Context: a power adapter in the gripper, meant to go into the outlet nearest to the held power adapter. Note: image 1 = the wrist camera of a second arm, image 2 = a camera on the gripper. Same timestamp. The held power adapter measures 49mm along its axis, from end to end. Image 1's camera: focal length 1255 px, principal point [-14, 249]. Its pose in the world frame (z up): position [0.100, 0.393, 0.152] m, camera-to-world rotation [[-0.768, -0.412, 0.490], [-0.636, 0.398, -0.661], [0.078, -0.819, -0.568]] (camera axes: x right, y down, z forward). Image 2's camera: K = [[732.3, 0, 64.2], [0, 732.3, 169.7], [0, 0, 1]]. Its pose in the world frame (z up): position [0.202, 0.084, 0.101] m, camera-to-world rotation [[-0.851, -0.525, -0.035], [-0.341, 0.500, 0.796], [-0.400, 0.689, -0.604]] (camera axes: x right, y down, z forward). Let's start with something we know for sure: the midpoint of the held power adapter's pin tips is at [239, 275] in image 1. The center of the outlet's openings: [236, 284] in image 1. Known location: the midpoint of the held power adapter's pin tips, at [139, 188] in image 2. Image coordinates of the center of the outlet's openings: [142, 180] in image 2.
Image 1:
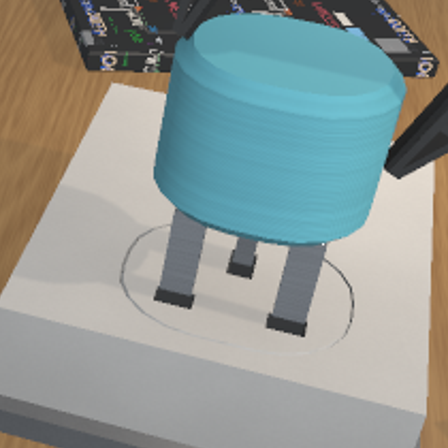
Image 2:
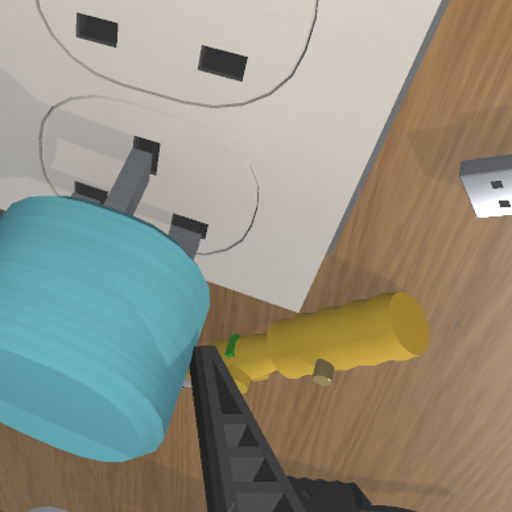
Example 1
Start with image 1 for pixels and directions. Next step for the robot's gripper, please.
It's lined up and straight, so slide it straight in.
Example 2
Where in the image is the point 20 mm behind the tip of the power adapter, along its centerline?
[259, 190]
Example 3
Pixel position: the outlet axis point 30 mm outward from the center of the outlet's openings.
[267, 155]
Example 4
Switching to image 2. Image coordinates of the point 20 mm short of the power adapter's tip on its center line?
[102, 264]
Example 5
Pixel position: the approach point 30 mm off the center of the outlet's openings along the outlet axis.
[85, 298]
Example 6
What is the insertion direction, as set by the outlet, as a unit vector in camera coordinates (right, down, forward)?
[0.40, -0.69, 0.60]
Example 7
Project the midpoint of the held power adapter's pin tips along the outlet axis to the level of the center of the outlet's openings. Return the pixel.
[142, 180]
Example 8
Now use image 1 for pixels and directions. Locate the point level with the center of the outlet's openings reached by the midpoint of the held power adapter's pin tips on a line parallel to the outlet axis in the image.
[237, 283]
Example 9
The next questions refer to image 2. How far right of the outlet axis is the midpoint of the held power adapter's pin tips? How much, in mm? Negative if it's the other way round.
0
